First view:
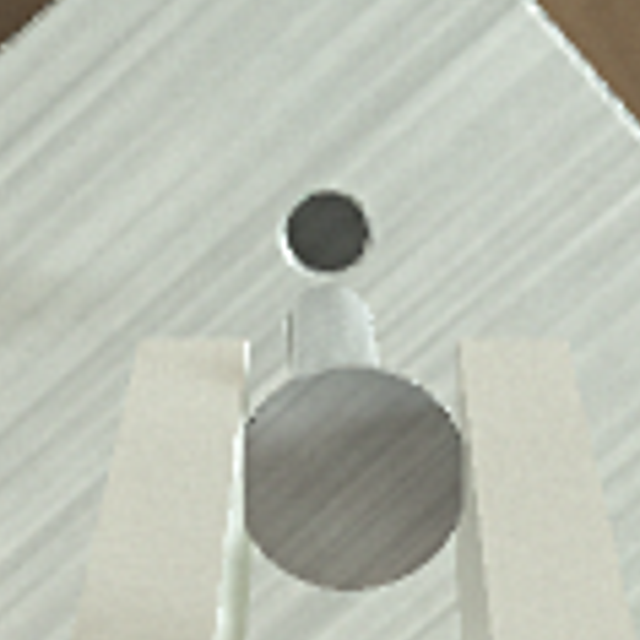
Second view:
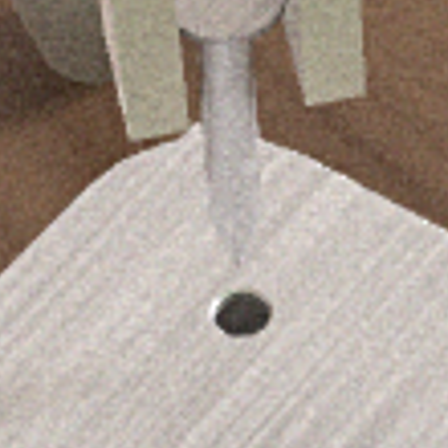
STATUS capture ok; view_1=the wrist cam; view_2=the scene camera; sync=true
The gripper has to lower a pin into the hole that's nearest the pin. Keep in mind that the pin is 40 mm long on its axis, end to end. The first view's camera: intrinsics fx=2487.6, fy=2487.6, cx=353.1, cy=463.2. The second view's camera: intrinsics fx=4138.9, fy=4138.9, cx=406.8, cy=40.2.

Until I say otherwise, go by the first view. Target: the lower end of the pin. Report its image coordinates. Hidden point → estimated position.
(324, 295)
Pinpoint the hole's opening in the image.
(326, 235)
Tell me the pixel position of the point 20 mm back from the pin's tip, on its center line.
(336, 376)
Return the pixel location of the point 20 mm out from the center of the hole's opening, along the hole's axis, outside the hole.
(323, 303)
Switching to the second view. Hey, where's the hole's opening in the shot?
(241, 312)
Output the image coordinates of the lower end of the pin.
(236, 263)
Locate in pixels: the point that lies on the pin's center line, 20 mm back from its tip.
(230, 132)
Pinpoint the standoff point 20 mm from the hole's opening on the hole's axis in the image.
(226, 187)
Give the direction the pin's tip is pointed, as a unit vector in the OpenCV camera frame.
[0.00, 0.68, 0.74]
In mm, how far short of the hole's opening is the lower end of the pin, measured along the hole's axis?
10.2 mm
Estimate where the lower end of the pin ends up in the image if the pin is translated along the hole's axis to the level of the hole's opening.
(244, 326)
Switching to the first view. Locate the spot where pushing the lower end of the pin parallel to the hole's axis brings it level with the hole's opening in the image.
(325, 261)
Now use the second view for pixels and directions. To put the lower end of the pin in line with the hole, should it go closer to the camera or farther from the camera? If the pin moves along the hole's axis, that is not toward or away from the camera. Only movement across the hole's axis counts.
farther
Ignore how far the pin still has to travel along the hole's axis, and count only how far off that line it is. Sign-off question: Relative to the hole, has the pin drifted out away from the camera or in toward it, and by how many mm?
In toward the camera, 1.9 mm
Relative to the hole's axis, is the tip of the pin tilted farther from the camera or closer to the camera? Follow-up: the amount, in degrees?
0°
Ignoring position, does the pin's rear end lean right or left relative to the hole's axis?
right
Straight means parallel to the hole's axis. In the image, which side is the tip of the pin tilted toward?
Left
